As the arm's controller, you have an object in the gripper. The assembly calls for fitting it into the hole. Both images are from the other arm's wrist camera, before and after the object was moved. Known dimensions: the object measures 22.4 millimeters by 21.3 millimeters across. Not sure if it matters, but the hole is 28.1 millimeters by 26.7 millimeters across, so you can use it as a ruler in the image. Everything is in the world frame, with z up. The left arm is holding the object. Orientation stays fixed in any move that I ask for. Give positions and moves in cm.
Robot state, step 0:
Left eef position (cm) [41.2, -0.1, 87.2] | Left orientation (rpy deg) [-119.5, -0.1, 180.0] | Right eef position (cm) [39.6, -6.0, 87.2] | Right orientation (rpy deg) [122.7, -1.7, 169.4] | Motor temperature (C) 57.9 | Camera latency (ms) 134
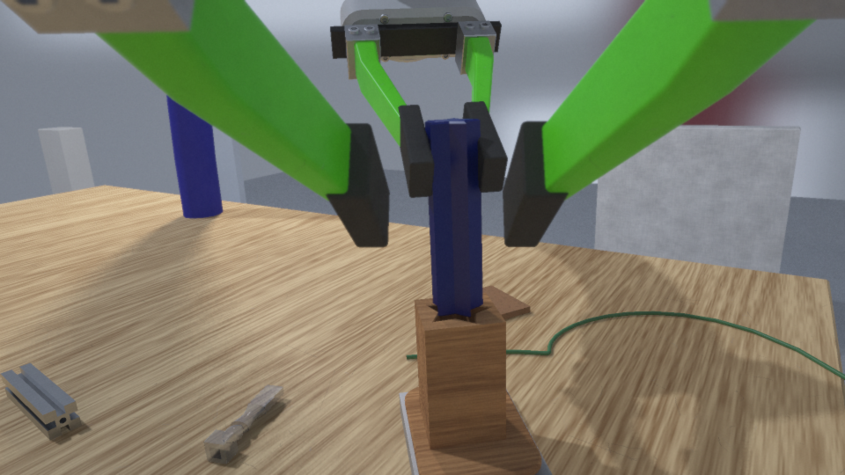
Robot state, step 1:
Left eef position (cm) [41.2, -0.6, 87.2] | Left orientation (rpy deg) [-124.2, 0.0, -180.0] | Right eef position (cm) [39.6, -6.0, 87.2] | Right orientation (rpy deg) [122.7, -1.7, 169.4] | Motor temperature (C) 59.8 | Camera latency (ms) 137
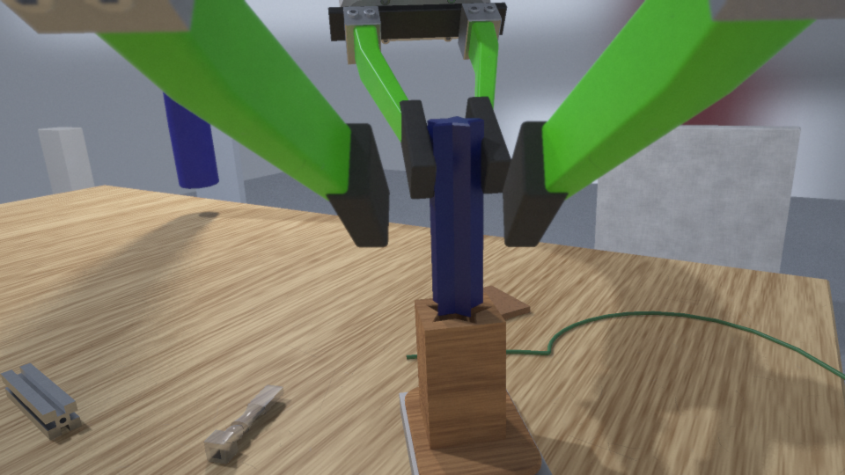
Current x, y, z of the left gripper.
[41.2, -0.6, 87.2]

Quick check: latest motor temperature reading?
59.8 C

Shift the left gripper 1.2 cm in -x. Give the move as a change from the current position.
[-1.2, 0.0, 0.0]
